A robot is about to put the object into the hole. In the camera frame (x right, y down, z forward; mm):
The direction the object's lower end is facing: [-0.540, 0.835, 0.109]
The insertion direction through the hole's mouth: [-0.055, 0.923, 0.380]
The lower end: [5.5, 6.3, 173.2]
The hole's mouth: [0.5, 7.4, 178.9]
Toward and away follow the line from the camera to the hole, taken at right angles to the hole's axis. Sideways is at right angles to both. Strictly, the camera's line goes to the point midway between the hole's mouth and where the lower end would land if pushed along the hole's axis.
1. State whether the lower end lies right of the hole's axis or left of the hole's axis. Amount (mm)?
Right, 5 mm
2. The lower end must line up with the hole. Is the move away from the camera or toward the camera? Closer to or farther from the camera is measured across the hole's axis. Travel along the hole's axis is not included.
Away
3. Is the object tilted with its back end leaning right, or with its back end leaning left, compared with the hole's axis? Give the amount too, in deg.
Right, 29.0 degrees
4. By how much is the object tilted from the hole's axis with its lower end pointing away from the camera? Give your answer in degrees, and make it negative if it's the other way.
-15.8
